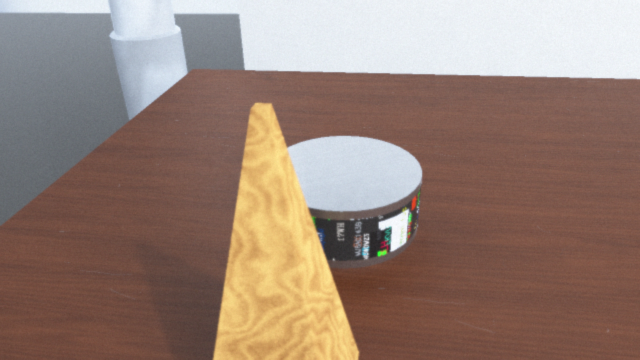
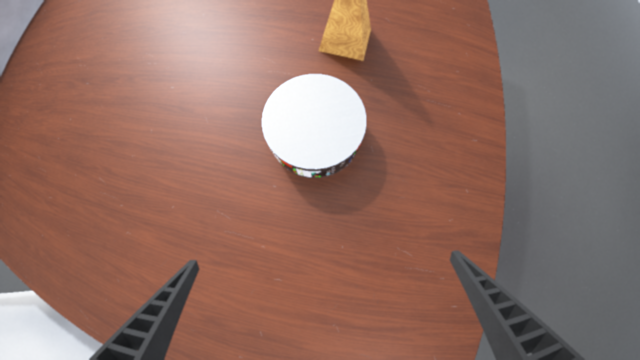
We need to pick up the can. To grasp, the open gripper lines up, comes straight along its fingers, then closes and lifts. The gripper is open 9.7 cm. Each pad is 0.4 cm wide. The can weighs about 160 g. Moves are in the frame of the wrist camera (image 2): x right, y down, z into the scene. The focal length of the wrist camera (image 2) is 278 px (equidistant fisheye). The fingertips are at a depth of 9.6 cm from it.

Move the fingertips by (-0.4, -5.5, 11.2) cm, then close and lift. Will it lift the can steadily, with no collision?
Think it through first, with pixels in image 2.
Open fingertips: (253, 150) and (380, 146)
Their height above the table: 4.3 cm
Way in: clear.
Between the pads: nothing. They close 0.8 cm short of it.
Answer: No
